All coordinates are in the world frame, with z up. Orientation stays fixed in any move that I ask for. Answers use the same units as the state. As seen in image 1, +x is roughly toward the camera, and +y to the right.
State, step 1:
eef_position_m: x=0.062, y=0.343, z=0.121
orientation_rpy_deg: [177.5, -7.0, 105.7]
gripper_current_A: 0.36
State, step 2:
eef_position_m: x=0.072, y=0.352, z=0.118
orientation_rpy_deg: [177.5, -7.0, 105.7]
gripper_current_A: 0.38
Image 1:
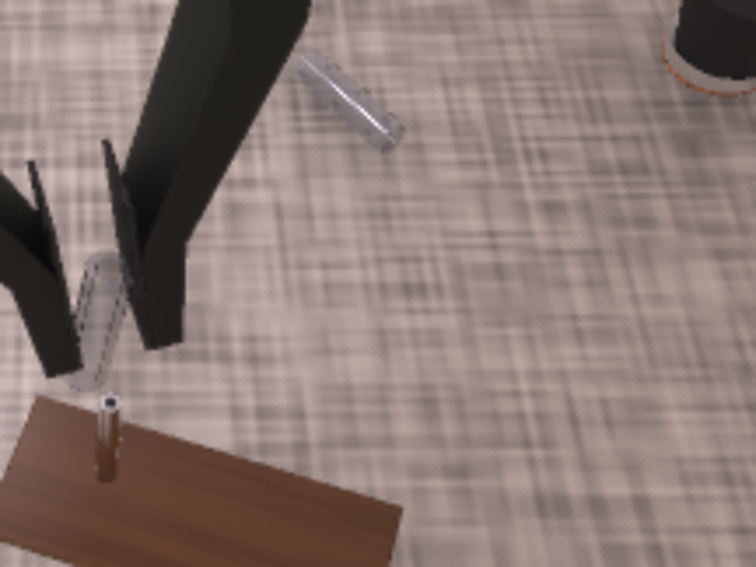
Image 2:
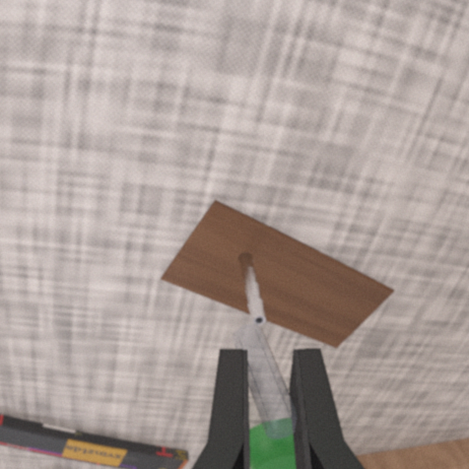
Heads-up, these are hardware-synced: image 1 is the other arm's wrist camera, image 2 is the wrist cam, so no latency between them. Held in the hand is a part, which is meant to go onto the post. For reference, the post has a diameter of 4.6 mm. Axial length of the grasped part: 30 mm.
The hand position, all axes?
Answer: x=0.072, y=0.352, z=0.118
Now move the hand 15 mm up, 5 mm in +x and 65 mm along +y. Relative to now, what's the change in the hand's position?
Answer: x=0.005, y=0.065, z=0.015
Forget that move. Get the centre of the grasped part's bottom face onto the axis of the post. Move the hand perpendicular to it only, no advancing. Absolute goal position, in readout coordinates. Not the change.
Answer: x=0.073, y=0.357, z=0.118
